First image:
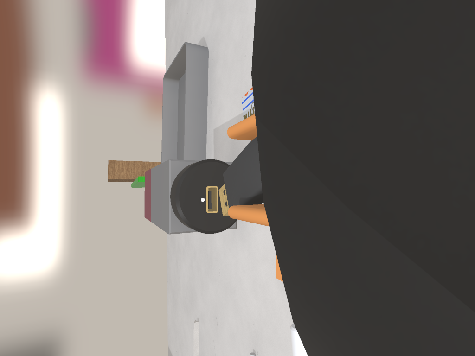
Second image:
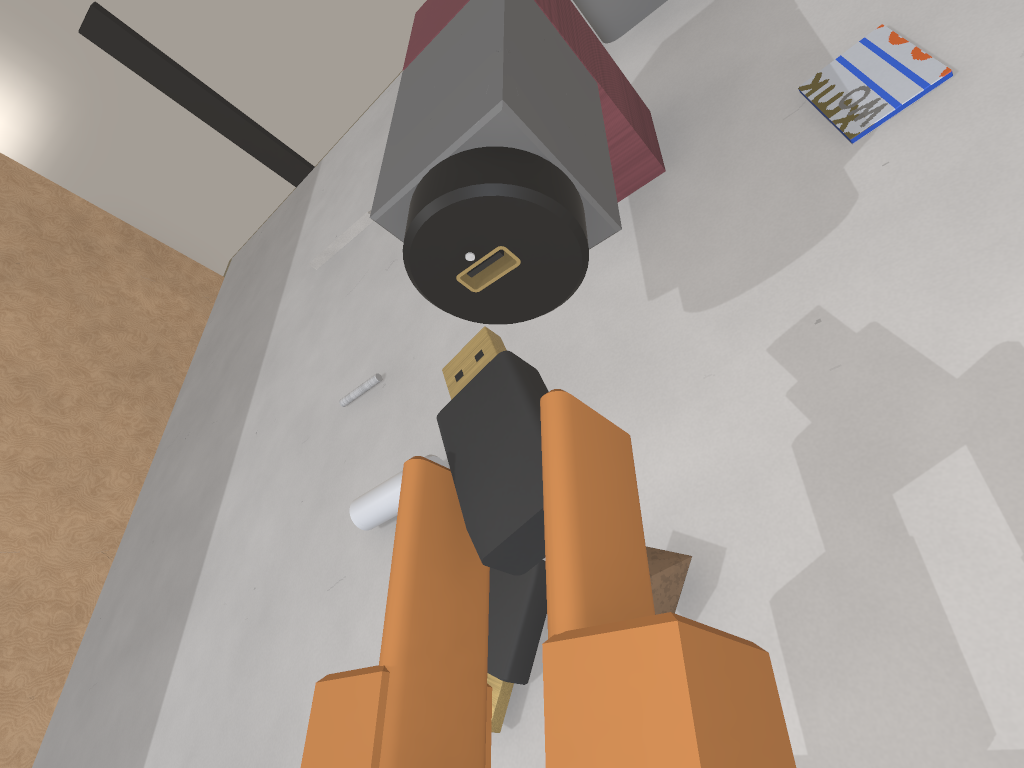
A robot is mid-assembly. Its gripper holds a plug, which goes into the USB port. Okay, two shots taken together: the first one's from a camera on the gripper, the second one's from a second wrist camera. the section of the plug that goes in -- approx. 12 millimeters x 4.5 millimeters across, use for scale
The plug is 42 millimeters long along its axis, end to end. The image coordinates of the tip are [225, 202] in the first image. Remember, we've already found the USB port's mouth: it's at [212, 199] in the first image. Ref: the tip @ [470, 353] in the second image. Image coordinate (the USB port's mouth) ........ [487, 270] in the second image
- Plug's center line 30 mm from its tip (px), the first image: [257, 173]
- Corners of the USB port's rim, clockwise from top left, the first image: [207, 187], [216, 187], [216, 211], [207, 211]
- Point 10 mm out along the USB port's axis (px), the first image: [219, 200]
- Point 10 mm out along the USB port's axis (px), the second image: [486, 304]
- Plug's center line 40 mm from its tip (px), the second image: [537, 525]
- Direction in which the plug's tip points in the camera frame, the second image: [-0.28, -0.61, 0.74]
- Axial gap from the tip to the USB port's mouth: 24.0 mm
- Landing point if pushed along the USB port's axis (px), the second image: [475, 263]
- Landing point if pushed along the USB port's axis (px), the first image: [206, 200]
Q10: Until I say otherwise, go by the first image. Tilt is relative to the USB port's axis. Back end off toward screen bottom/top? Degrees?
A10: Toward screen top, 21.8°
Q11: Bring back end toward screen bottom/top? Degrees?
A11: Toward screen bottom, 21.8°
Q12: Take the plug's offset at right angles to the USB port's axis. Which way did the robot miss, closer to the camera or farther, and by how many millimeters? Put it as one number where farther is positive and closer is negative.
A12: -3.0 mm
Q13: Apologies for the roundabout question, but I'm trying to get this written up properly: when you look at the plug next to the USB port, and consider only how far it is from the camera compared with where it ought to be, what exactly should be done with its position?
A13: Move it farther from the camera
